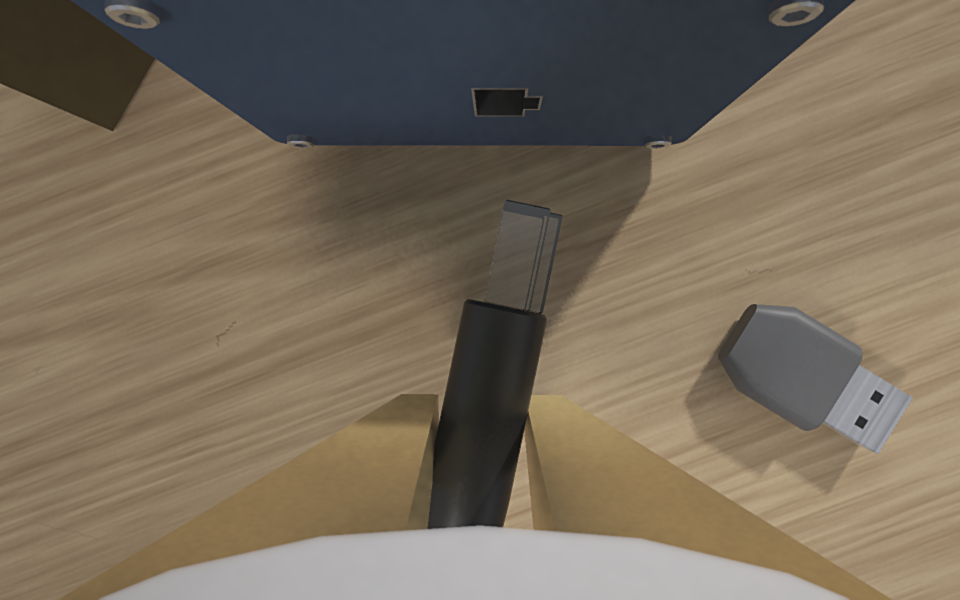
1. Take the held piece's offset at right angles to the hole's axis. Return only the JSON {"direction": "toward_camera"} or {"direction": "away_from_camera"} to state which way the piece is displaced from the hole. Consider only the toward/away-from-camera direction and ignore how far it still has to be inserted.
{"direction": "away_from_camera"}
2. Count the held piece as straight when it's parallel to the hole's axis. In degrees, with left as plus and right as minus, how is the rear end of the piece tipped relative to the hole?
+11°
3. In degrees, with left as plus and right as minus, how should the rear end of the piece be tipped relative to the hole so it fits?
-11°
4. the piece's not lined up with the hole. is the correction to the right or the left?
to the left
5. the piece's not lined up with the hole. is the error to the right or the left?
to the right
